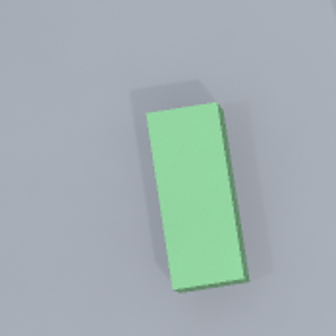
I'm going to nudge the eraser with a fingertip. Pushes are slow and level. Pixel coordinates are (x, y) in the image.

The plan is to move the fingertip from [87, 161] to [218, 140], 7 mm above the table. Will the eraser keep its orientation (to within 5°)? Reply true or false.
false
